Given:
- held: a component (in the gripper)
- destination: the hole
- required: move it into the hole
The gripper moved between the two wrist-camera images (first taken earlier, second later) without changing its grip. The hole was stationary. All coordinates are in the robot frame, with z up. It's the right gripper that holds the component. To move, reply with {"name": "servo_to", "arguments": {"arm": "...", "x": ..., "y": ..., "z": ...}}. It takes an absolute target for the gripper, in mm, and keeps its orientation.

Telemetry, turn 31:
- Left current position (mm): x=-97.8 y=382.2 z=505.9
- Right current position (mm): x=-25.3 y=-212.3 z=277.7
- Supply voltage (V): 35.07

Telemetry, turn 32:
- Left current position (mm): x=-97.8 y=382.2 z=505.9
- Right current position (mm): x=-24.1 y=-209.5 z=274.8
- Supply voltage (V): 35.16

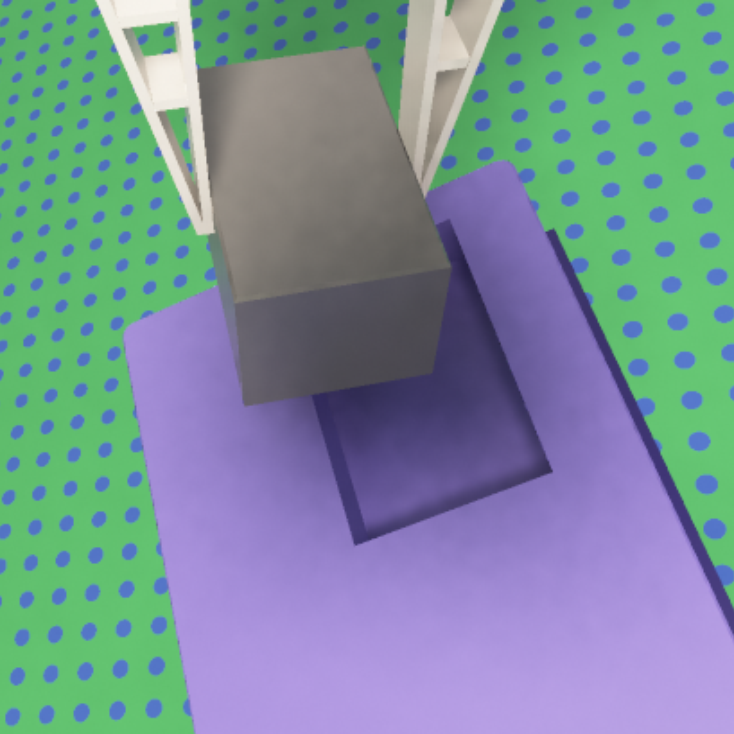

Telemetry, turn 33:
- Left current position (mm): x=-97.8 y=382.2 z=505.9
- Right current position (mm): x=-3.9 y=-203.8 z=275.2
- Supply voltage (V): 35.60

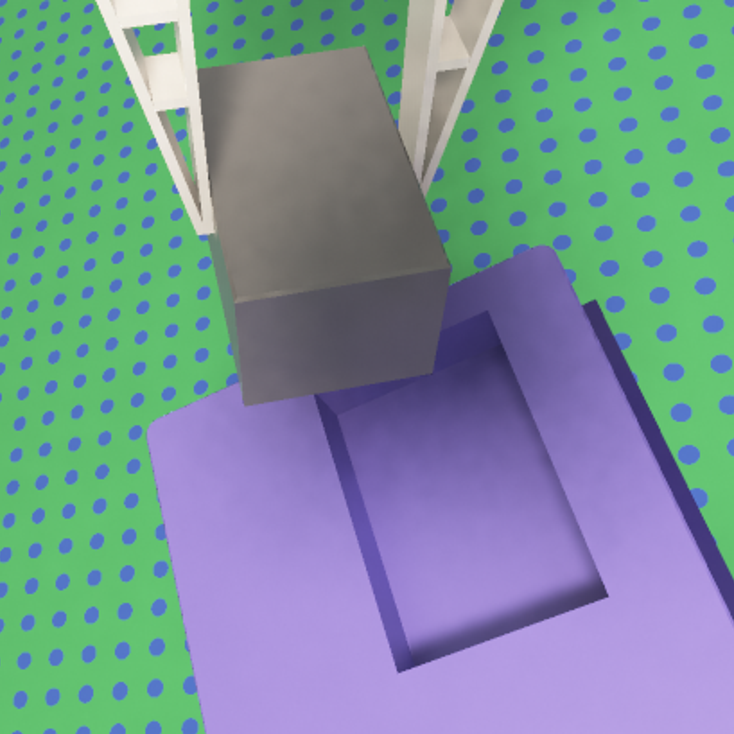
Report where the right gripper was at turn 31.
x=-25.3 y=-212.3 z=277.7

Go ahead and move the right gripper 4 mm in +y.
{"name": "servo_to", "arguments": {"arm": "right", "x": -3.9, "y": -199.8, "z": 275.2}}
